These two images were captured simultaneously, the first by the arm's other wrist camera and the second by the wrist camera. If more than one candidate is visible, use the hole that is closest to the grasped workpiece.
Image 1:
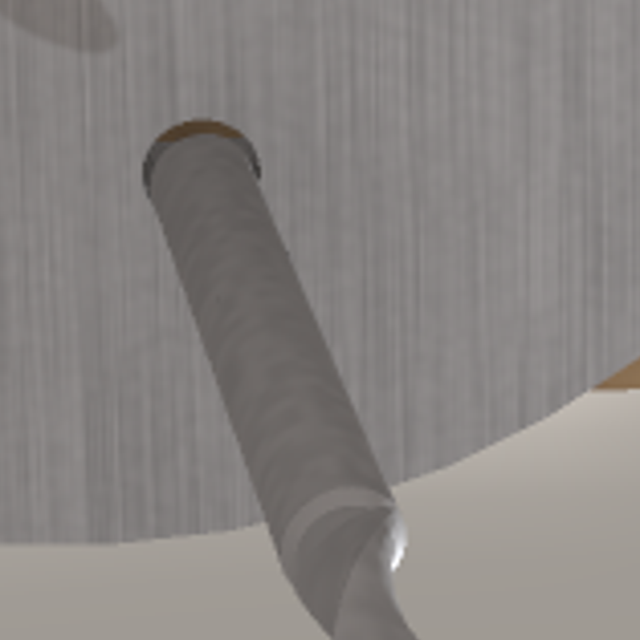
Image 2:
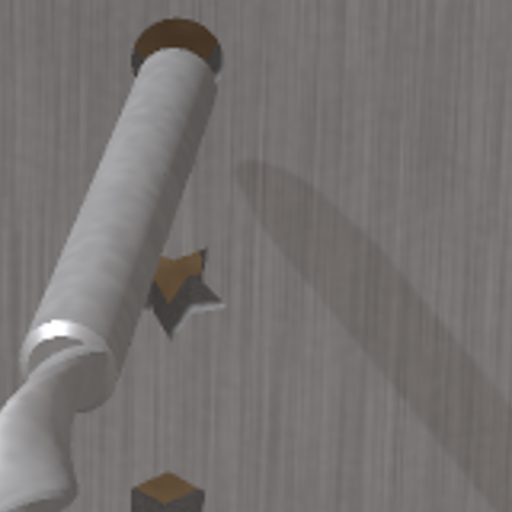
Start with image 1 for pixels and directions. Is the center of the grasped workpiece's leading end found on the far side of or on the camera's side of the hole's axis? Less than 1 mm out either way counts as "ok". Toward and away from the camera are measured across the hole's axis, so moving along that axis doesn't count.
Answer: ok
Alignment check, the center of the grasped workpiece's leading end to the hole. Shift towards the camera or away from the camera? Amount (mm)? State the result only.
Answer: 0.6 mm away
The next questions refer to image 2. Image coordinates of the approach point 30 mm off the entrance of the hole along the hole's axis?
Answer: (200, 366)
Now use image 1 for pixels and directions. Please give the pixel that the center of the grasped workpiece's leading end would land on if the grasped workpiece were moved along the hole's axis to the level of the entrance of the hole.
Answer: (200, 162)
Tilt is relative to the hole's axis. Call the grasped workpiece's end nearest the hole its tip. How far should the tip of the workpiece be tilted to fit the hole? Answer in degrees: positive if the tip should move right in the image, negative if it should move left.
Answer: +11°
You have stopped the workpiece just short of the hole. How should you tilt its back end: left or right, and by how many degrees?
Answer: Left, 11°
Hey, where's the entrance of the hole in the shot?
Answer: (201, 173)
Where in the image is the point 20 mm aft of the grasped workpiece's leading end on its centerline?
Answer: (291, 411)
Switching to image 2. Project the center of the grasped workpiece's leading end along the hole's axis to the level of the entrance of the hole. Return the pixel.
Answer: (177, 70)
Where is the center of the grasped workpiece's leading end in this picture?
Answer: (178, 82)
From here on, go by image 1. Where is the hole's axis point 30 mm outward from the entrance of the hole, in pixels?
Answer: (173, 560)
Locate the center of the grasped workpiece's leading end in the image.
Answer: (199, 177)
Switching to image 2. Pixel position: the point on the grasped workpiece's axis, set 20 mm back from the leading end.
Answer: (108, 264)
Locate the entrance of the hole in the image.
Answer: (177, 60)
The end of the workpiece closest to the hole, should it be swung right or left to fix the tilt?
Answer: It should be swung left.
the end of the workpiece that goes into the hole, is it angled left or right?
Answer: right
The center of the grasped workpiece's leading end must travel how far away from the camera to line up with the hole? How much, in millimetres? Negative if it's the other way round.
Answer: -0.6
